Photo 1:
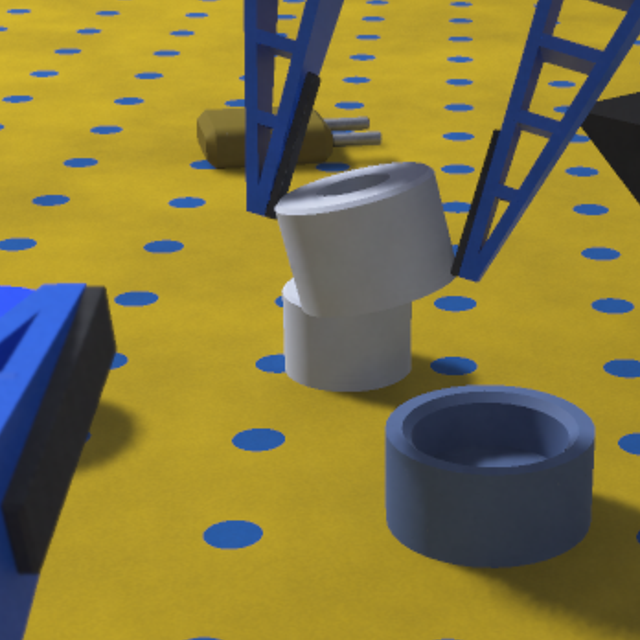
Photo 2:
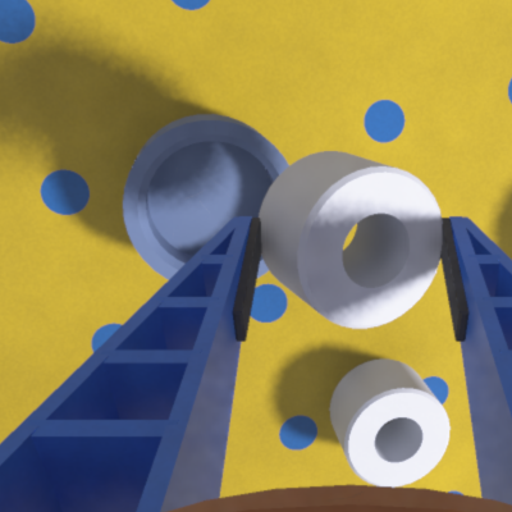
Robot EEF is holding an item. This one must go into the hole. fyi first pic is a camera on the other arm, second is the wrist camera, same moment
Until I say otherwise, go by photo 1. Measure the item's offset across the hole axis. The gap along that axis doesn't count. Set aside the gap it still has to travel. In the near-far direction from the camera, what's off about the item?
It's too far from the camera.
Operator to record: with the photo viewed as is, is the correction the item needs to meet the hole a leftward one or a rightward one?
Rightward
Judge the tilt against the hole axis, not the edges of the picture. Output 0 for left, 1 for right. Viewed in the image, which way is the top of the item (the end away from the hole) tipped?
0
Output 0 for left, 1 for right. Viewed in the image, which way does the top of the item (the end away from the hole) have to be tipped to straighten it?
1
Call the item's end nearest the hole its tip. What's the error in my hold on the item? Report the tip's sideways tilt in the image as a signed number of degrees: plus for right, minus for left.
14°
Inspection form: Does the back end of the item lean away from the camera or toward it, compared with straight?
The back end leans 5° away from the camera.
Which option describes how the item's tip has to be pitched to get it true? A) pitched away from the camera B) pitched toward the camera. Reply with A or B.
A
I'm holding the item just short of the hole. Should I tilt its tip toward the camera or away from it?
Away from the camera.
